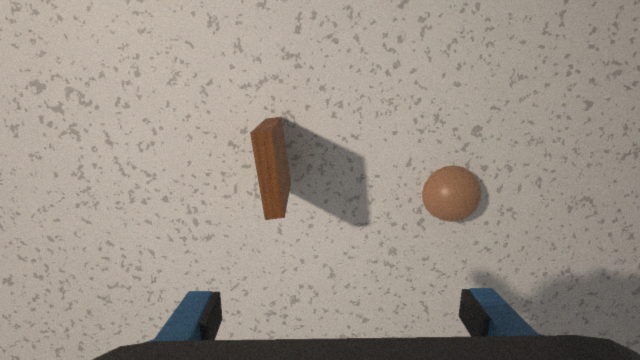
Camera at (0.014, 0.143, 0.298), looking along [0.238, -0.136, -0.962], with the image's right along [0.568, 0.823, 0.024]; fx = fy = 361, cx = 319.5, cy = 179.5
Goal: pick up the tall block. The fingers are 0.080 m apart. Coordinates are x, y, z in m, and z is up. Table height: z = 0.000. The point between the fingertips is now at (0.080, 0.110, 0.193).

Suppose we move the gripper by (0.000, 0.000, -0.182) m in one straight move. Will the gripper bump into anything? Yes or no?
Yes
